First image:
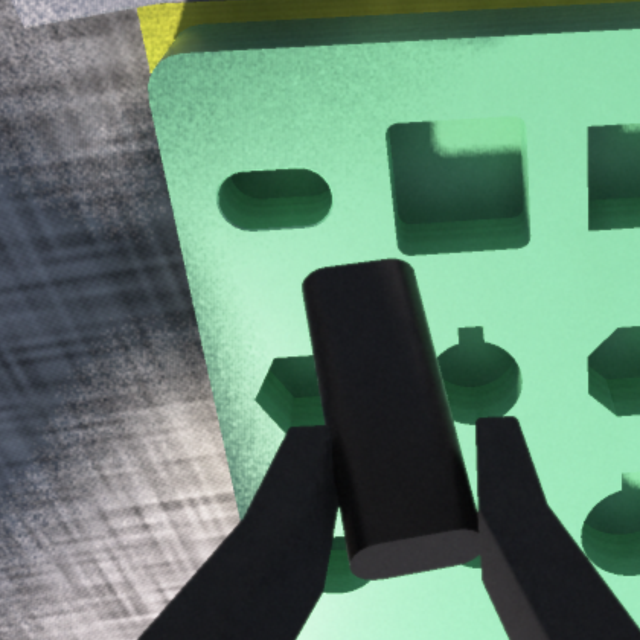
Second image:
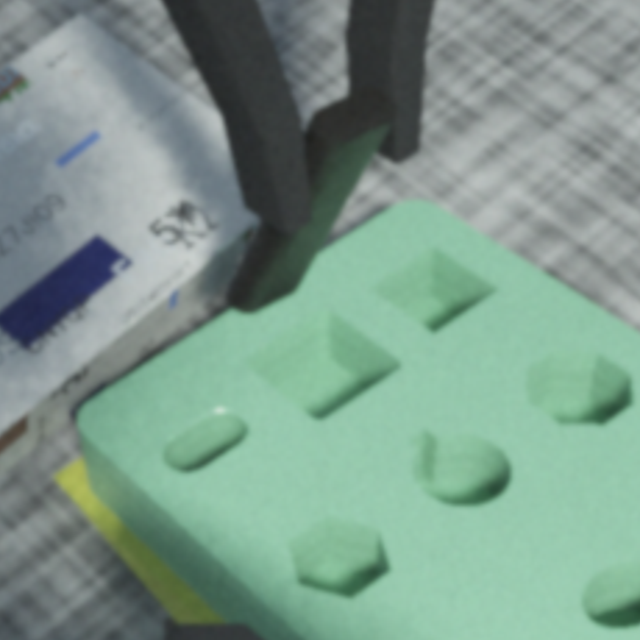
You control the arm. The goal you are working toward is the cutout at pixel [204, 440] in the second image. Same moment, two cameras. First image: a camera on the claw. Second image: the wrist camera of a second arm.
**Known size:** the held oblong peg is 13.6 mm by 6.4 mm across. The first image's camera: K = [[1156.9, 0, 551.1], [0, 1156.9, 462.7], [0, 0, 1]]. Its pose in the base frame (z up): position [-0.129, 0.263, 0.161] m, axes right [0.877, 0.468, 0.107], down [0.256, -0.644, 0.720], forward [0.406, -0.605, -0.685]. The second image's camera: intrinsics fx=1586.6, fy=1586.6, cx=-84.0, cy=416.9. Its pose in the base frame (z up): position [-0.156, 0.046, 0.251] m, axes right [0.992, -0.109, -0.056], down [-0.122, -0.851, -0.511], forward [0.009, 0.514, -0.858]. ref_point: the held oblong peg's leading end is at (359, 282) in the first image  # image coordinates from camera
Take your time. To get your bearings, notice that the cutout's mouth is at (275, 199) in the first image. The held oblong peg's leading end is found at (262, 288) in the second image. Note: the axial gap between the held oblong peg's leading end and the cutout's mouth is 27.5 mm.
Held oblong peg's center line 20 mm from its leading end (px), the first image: (385, 406)
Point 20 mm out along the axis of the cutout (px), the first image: (259, 256)
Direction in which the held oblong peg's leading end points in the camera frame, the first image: [-0.25, -0.77, 0.59]
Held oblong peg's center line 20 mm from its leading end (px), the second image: (305, 208)
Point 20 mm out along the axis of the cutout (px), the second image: (198, 358)
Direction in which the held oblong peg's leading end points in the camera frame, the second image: [-0.12, 0.51, 0.85]
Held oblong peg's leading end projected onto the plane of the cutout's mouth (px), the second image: (266, 406)
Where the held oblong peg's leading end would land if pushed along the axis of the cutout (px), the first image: (366, 201)
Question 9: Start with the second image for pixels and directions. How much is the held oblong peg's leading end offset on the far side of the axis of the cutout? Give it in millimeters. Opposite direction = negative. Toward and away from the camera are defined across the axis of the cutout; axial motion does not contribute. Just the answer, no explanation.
6.9
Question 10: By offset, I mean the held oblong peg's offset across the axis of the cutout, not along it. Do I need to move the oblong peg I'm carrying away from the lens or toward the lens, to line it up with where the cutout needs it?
I need to move it toward the lens.
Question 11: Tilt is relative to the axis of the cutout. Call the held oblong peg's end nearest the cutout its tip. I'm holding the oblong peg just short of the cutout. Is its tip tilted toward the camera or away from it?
Away from the camera.
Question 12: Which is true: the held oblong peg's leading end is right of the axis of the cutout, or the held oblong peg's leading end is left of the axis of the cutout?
Right
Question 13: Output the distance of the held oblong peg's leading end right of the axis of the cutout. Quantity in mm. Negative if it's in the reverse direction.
10.3
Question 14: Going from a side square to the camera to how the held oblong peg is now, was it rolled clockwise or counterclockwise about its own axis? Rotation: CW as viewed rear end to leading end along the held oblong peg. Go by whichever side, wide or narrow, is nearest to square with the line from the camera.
Clockwise
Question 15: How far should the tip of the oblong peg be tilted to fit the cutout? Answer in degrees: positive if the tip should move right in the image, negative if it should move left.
+18°
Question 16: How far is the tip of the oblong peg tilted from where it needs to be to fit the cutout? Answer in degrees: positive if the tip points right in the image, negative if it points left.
-18°
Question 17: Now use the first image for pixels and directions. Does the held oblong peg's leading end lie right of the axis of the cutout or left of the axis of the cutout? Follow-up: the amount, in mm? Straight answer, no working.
12.1 mm right
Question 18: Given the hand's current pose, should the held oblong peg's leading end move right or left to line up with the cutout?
Left
